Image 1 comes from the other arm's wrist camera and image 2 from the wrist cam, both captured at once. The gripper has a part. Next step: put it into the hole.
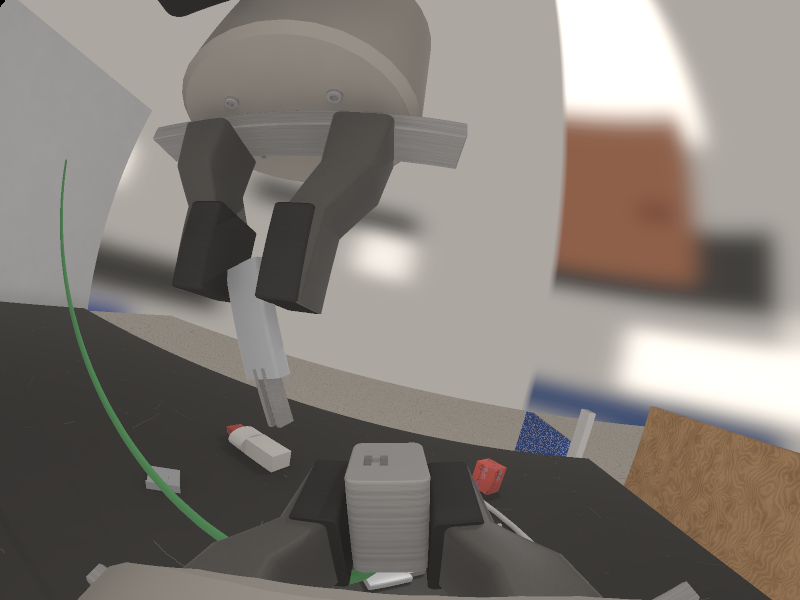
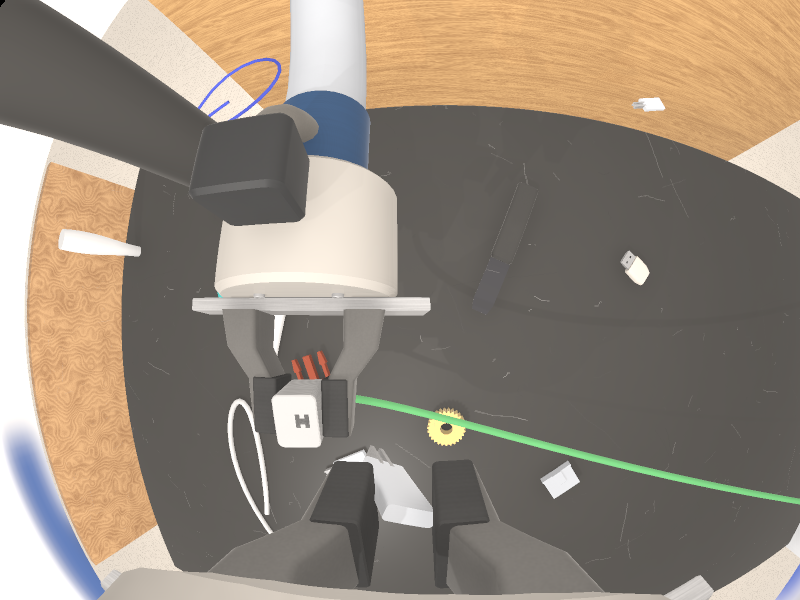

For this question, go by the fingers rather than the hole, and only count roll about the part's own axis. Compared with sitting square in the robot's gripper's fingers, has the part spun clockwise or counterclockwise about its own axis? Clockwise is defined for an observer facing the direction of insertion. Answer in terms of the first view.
clockwise

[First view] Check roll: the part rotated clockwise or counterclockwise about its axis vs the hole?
clockwise

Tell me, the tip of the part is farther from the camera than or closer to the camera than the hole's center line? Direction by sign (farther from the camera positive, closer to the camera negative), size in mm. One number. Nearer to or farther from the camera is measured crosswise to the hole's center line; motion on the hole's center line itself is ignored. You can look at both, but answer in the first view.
19

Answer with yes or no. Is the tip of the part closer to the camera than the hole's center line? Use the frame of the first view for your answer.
no

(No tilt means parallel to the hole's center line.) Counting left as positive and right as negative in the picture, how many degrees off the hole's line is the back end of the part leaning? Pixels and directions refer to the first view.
12°

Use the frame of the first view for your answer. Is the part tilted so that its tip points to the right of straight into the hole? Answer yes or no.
yes

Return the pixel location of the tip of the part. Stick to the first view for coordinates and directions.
[281, 423]

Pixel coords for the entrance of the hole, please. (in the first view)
[375, 460]

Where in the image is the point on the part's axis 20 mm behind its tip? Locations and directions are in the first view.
[262, 356]

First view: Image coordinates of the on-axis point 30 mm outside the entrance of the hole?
[372, 336]

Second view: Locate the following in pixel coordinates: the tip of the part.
[374, 452]

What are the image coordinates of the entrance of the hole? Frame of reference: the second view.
[302, 421]

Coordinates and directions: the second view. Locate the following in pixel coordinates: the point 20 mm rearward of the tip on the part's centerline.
[386, 475]

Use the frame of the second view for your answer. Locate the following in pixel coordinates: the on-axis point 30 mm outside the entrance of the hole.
[282, 454]

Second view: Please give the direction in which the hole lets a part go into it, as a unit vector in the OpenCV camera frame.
[-0.09, -0.01, 1.00]

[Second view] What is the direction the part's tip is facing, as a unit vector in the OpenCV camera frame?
[-0.29, 0.05, 0.96]

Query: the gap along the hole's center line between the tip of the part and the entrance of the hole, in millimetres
4

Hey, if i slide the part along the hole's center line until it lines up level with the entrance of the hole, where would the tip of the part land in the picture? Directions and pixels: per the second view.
[374, 448]

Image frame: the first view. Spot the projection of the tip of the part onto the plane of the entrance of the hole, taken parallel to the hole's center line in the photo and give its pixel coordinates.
[282, 437]
